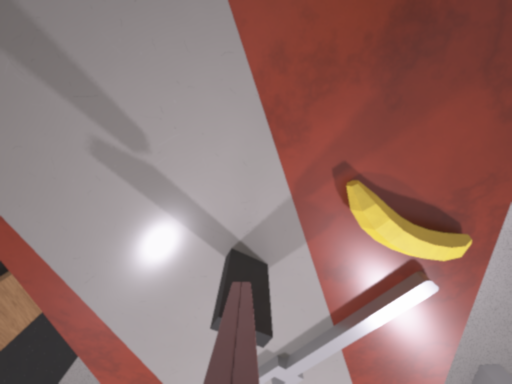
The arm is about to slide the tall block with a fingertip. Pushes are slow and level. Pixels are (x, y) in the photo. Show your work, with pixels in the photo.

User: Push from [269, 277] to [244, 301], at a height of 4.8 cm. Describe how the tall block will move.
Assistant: Center of mass: [244, 289]
The push is 4.8 cm up, and the edge of the base is 0.7 cm past the center of mass.
Tipping takes table friction over about 0.1, and most tables have more.
Answer: It starts to tip over.
